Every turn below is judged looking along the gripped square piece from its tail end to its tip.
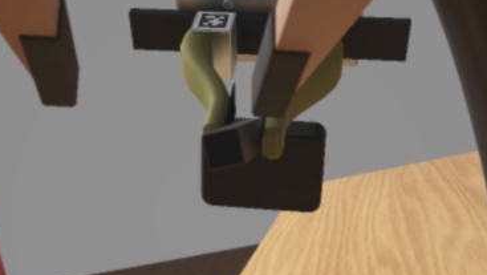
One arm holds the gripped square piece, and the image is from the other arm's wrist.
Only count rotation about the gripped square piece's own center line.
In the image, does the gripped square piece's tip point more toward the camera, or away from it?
toward
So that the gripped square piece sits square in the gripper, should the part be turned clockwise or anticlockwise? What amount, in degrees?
anticlockwise, 16°
